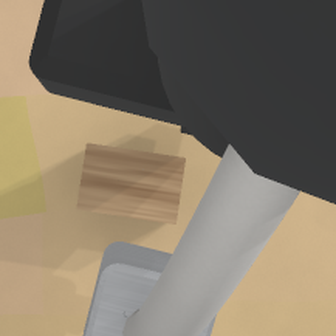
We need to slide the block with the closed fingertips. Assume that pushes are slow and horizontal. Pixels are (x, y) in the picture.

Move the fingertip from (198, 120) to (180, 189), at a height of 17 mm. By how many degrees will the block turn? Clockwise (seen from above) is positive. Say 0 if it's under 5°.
35
